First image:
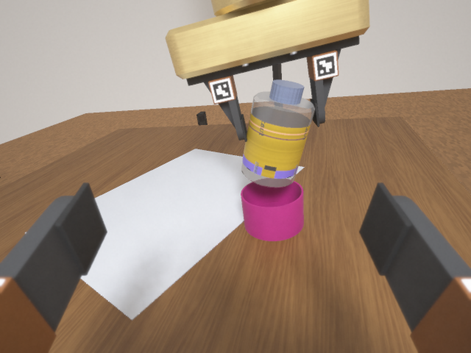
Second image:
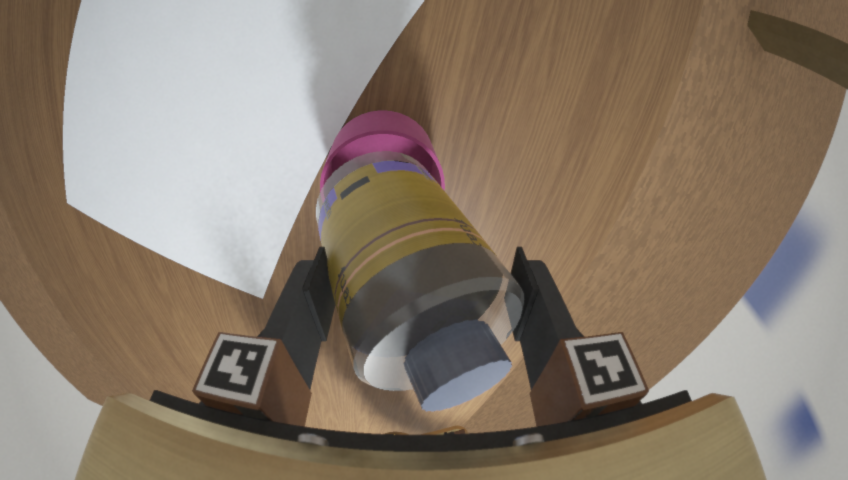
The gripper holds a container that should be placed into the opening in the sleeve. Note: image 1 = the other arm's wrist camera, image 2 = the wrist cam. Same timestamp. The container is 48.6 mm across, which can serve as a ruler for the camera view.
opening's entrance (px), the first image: (271, 191)
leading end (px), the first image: (267, 174)
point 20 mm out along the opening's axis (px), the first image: (270, 171)
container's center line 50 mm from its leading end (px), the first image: (279, 120)
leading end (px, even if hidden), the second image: (376, 205)
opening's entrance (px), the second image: (382, 190)
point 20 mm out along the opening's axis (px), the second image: (383, 214)
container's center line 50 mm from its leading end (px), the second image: (422, 299)
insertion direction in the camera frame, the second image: [-0.11, -0.62, 0.78]
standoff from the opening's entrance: 16.6 mm
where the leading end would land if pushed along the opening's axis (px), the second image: (376, 185)
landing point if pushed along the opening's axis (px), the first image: (268, 190)

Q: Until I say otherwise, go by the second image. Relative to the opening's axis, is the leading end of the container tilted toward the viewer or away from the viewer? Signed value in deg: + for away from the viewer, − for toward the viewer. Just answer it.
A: -3

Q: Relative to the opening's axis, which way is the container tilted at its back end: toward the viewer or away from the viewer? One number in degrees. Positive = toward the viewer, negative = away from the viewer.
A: -3

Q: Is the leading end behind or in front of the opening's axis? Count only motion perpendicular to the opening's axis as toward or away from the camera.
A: in front

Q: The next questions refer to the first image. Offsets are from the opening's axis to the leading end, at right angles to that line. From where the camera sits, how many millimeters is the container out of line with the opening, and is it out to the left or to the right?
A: 2.6 mm, to the left
